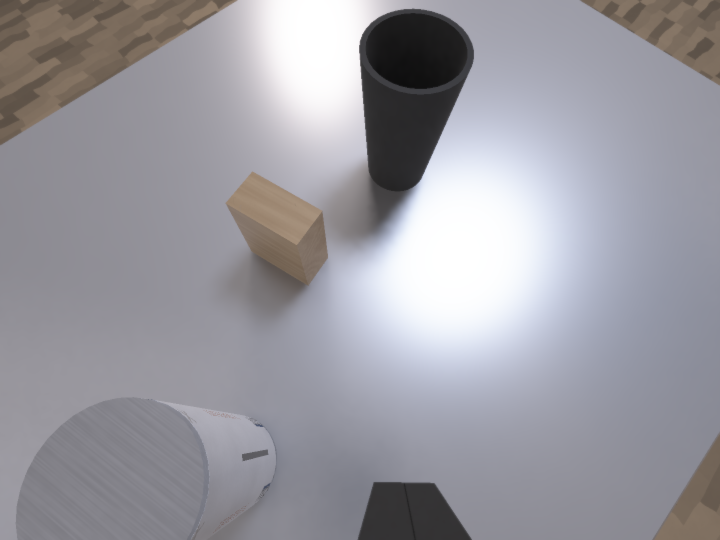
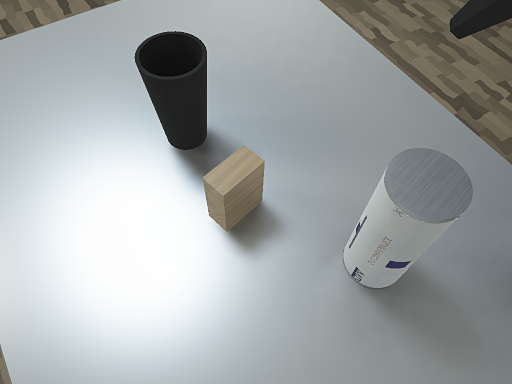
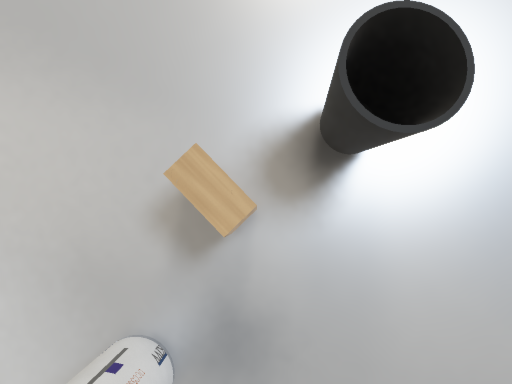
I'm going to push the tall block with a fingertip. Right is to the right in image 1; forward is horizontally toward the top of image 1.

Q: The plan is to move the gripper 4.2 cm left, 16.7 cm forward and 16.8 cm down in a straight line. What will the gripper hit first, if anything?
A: The tall block
